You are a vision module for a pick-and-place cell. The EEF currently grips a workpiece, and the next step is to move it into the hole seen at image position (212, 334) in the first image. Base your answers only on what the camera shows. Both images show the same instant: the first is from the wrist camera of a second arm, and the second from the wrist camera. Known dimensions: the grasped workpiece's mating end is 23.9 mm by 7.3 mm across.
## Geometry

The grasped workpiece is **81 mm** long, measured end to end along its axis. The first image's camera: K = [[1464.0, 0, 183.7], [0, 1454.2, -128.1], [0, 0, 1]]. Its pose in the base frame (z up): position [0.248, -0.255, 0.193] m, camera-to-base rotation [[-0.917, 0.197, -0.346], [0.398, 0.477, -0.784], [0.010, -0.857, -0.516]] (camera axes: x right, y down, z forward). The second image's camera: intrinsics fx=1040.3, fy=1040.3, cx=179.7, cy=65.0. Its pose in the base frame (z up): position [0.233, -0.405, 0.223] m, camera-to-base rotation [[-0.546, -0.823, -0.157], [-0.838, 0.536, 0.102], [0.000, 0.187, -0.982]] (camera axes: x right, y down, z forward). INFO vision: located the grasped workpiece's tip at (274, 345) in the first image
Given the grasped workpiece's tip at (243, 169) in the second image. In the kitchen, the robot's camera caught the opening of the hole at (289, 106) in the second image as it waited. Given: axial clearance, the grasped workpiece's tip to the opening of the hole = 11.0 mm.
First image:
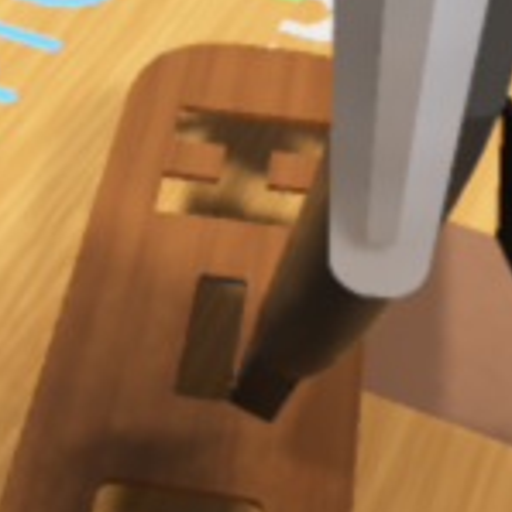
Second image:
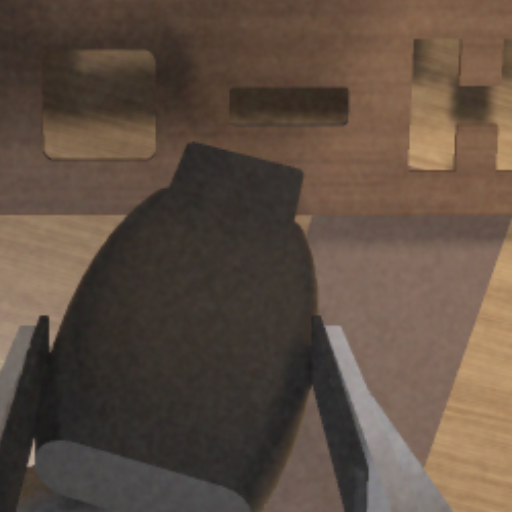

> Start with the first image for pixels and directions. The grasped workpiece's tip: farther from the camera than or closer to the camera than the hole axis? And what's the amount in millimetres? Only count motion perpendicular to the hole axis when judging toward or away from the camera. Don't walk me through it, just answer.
Closer, 11.0 mm

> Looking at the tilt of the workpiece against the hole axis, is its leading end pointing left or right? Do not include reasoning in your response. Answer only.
Left

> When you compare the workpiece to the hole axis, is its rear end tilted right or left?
Right

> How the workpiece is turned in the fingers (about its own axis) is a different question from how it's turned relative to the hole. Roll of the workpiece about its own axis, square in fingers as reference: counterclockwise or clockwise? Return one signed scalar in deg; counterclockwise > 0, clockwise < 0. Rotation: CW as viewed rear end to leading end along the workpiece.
-9

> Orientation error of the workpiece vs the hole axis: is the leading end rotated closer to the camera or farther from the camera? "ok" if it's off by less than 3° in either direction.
Farther

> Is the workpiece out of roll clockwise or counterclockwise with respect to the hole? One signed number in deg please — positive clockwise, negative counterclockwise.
+11

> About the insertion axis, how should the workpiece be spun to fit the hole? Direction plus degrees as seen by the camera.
CCW 11°
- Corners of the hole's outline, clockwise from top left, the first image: (198, 272), (249, 279), (227, 403), (172, 395)
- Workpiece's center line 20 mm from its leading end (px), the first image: (314, 280)
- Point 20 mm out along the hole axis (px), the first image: (215, 242)
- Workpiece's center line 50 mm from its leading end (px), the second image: (191, 334)
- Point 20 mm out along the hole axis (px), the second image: (299, 130)
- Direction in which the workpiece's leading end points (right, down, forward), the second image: [0.22, -0.43, 0.88]
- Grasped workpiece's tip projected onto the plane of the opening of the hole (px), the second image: (240, 154)
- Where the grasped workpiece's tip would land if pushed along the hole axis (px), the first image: (271, 396)

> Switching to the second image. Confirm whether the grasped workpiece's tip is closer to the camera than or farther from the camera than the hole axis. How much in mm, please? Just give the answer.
Farther, 6.8 mm
